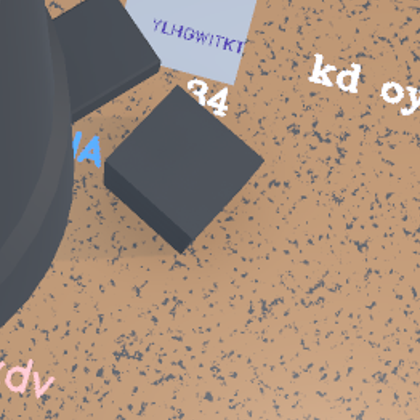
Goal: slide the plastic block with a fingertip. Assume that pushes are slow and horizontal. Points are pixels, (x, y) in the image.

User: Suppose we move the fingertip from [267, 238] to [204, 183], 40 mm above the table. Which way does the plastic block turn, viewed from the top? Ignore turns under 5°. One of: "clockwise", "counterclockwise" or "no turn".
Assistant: no turn
